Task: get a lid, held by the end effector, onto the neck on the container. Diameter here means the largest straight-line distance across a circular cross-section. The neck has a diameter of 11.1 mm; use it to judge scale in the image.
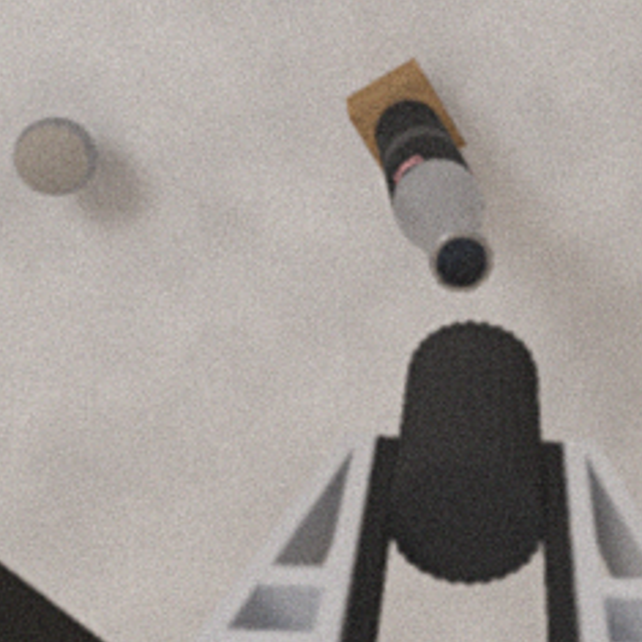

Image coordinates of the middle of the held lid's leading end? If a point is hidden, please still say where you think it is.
x=472, y=376

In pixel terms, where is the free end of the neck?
x=462, y=262

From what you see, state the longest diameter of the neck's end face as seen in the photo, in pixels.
65 px

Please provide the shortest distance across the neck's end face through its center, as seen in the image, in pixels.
61 px

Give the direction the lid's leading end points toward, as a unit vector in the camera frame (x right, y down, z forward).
[0.04, -0.35, 0.93]

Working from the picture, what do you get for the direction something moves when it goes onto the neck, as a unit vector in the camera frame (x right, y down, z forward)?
[-0.13, -0.16, 0.98]

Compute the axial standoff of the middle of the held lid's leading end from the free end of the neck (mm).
51.3 mm

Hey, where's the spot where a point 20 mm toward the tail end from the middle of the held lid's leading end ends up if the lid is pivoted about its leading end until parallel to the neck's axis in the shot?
x=500, y=459

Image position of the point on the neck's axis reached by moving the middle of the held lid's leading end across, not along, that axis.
x=518, y=399

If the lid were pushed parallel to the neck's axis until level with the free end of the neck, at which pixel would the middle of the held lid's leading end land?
x=428, y=244

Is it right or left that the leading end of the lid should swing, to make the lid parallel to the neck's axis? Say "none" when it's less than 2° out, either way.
Left

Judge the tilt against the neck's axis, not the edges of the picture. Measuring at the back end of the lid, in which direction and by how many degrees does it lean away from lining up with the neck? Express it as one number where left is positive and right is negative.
+13.0°

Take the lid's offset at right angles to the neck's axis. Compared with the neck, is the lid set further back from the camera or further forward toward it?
Further forward

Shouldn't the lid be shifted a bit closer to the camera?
No

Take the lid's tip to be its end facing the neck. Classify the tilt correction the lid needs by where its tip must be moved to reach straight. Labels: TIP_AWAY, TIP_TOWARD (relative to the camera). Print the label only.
TIP_AWAY

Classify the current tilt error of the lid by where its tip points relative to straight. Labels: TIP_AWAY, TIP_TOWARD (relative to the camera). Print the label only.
TIP_TOWARD
